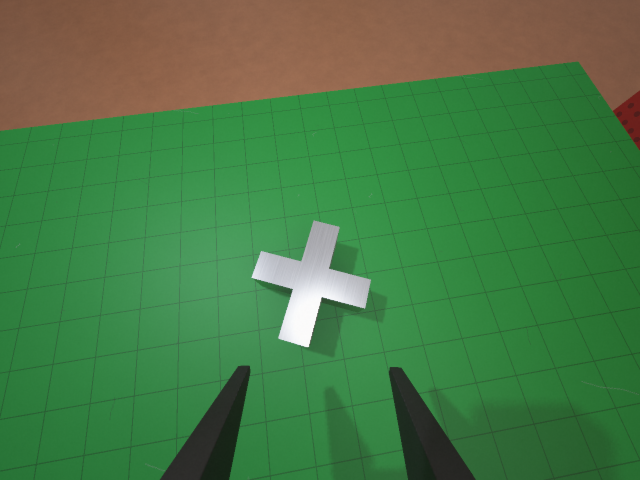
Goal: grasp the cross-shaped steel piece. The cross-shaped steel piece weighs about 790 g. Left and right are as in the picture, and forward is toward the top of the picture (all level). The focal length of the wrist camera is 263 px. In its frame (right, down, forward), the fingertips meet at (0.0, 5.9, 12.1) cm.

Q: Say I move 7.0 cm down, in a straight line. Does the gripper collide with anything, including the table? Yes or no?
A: No
